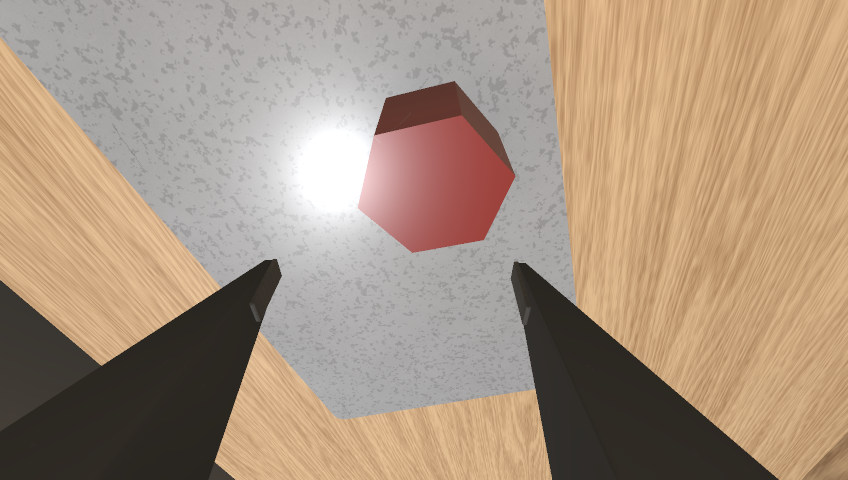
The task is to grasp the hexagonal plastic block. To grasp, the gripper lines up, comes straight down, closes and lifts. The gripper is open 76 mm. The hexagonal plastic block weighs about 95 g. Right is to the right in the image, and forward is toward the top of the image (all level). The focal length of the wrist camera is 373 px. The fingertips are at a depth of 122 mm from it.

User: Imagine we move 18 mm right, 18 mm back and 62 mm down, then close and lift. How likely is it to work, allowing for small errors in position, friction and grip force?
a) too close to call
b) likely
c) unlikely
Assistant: c

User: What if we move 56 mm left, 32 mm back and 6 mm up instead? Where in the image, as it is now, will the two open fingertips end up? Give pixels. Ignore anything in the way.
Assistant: (142, 342) and (349, 345)

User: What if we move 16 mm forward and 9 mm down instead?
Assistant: (277, 210) and (514, 212)

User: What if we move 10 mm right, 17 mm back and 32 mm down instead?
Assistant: (336, 249) and (515, 251)

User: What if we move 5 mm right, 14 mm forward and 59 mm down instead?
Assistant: (327, 152) and (503, 153)
